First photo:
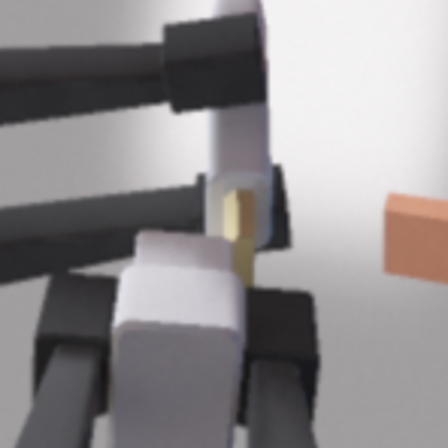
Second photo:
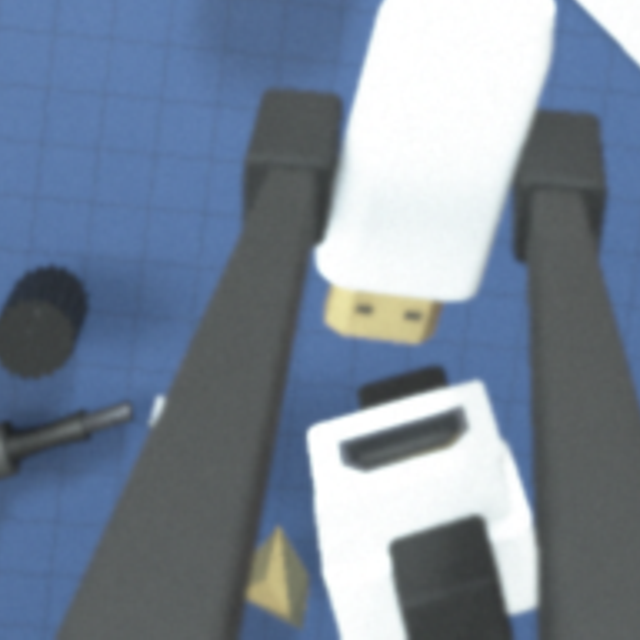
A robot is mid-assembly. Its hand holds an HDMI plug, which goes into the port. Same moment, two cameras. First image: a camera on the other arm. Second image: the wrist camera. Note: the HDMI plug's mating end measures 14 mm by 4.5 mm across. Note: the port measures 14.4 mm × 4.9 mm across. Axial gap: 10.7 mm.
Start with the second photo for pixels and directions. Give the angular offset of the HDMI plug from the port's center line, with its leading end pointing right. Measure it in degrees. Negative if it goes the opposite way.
-24.4
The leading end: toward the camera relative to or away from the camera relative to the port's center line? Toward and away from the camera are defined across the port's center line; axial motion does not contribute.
Away
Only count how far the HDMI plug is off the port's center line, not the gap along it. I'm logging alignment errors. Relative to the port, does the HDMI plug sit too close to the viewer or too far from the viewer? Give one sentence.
It sits too far from the viewer.
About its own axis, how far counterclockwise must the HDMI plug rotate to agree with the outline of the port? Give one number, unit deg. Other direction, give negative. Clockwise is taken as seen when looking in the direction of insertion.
4.0
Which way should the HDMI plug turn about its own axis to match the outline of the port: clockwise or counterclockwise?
Counterclockwise
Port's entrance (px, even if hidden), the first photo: (180, 303)
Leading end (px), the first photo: (239, 265)
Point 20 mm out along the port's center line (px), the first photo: (185, 229)
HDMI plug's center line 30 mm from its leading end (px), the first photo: (238, 109)
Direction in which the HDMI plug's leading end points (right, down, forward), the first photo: [-0.02, 0.71, -0.70]
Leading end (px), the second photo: (379, 328)
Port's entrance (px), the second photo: (403, 442)
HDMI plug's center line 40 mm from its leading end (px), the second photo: (460, 52)
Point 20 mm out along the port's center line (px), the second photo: (372, 312)
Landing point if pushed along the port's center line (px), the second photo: (395, 393)
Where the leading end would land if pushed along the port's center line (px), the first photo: (239, 306)
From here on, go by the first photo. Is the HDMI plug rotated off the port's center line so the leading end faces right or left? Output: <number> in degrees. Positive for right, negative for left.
1.4
